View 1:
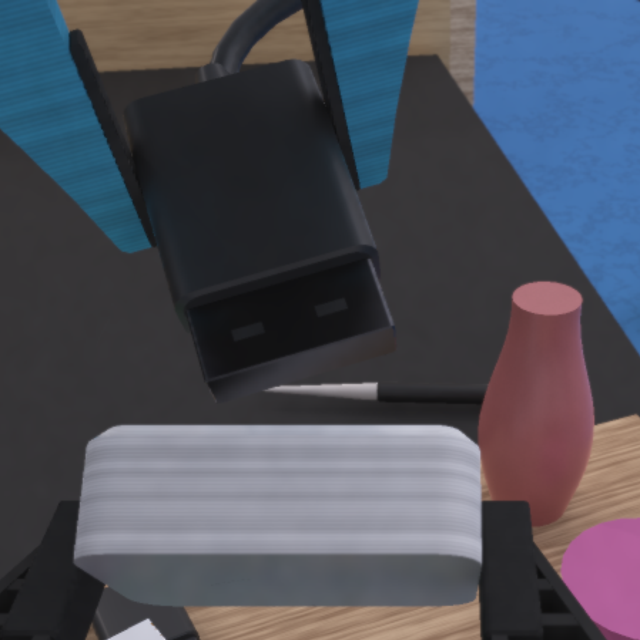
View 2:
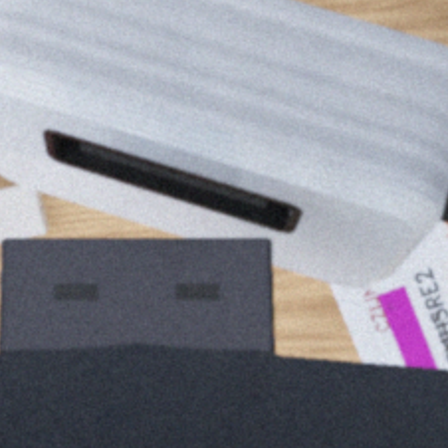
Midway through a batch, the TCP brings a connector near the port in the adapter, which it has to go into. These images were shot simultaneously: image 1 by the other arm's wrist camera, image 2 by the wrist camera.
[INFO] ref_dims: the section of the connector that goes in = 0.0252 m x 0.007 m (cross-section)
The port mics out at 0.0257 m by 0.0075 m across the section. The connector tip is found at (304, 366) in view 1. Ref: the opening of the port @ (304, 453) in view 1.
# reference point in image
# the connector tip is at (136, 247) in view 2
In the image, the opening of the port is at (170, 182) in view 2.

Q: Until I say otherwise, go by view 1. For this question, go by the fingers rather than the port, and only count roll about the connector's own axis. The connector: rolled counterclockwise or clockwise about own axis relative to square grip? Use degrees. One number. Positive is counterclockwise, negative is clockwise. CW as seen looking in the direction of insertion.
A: 0.0

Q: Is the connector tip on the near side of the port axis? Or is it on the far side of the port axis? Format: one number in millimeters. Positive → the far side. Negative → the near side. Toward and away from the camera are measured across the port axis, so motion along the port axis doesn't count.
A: -6.7

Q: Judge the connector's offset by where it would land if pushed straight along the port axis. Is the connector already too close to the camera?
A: Yes

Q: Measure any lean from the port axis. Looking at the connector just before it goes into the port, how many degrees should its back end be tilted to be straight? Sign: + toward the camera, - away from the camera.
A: +3.8°

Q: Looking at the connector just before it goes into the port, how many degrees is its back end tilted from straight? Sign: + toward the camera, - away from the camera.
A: -3.8°
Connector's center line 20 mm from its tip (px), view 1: (264, 241)
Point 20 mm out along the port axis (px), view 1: (310, 320)
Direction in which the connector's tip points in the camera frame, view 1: [0.31, 0.90, -0.29]
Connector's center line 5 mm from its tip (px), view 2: (136, 298)
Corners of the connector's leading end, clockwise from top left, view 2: (0, 237), (272, 237), (264, 256), (9, 256)
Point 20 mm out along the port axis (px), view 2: (108, 363)
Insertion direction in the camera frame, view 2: [0.31, -0.92, 0.24]
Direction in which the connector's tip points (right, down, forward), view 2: [0.00, -0.97, 0.23]
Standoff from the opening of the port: 9.6 mm
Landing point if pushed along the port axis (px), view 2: (167, 157)
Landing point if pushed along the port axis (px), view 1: (301, 434)

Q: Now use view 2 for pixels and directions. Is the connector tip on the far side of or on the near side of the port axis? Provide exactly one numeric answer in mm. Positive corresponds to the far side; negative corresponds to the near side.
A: -6.6

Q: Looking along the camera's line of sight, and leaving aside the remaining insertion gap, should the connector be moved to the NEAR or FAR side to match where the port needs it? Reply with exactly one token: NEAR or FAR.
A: FAR
